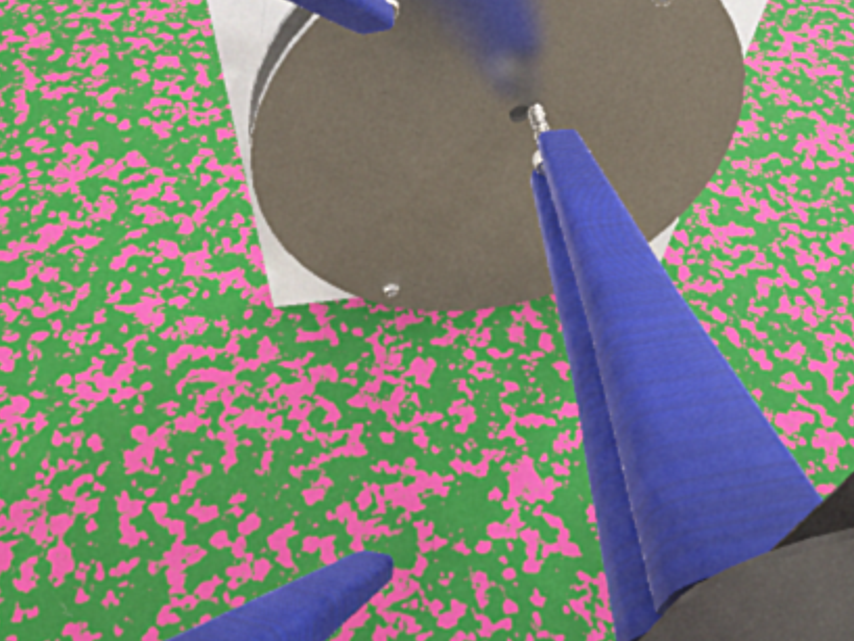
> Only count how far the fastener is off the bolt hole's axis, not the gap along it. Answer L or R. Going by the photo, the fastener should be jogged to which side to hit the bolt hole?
L
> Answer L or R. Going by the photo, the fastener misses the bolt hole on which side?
R
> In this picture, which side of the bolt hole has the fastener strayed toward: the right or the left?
It has strayed toward the right.
